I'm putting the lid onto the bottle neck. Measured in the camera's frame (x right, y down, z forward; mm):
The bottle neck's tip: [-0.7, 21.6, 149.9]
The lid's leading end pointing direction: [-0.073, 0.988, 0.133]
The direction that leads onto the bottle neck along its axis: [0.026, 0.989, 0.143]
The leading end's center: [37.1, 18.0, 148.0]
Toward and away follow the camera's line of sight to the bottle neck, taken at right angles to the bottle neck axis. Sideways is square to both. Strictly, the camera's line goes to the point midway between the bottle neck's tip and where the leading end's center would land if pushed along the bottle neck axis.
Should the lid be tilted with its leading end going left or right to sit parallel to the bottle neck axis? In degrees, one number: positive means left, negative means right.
-5.6
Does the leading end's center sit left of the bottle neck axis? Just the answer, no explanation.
No
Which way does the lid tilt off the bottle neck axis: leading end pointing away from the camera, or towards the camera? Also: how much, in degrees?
1.2° towards
